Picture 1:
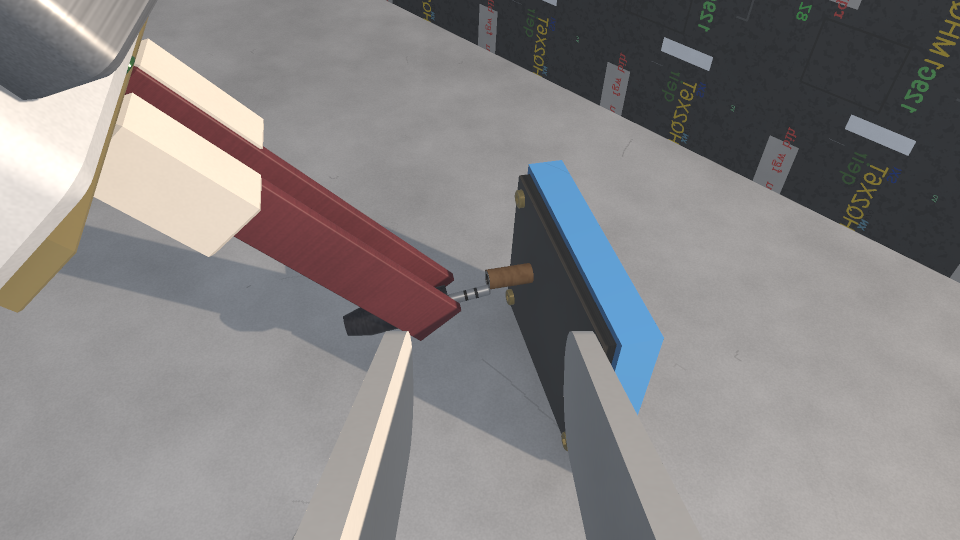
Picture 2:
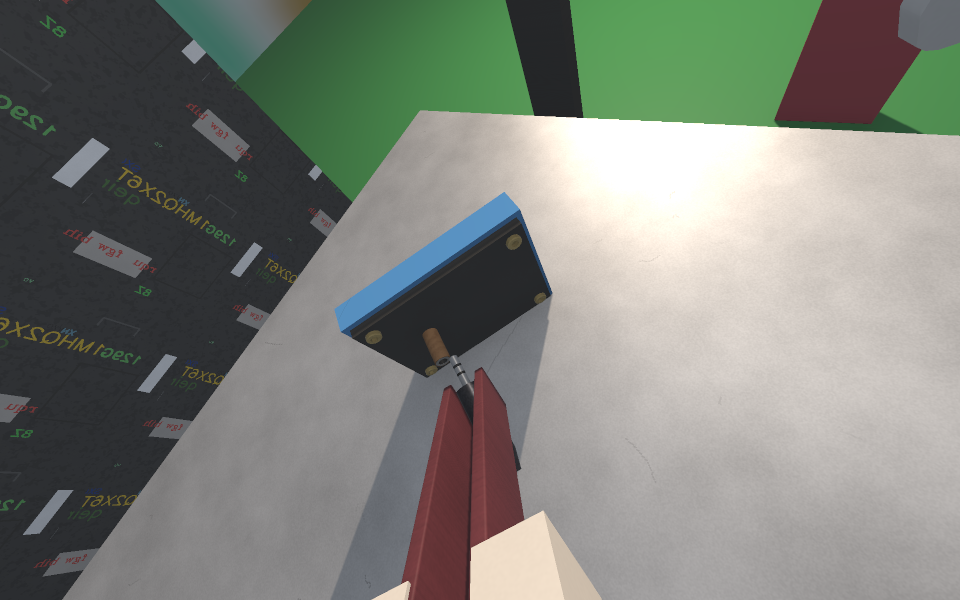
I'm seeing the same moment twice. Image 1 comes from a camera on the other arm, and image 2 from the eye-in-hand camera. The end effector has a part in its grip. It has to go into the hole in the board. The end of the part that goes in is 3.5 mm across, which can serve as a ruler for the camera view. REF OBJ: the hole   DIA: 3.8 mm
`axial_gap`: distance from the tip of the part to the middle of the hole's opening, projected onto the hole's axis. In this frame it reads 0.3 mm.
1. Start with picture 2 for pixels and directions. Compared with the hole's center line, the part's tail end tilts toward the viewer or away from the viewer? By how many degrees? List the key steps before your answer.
If it were straight, the part would be seen about 62° from end-on
It's seen about 70° from end-on
Its tail end leans 70 - 62 = 8° away from the viewer, so its leading end points toward the viewer
Answer: 8° away
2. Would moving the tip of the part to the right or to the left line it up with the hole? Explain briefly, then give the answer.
Leading end at (452, 356), hole at (443, 361)
Gap along the axis ≈ 0.3 mm
Pushed straight in, it lands at (452, 355)
Its miss has a component of 10.4 px to the right
Scale that way ≈ 2.5 px/mm
Offset = 10.4 / 2.5 = 4.2 mm
Answer: left
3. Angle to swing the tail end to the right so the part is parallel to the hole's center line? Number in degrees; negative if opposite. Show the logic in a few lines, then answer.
Leading end at (452, 356)
10 mm back along its center line: (463, 378)
If it were straight, that would be at (462, 377)
The difference has a component of 0.6 px to the right
At about 2.59 px/mm, that's 0.6 / 2.59 = 0.2 mm
Its tail end leans asin(0.2 / 10) = 1° that way, so its leading end points to the left
Answer: -1
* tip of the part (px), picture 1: (489, 289)
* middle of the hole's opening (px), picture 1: (487, 279)
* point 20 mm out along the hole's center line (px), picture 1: (428, 288)
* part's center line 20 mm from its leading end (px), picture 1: (430, 304)
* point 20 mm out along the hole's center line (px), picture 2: (463, 404)
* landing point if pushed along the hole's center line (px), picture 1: (490, 289)
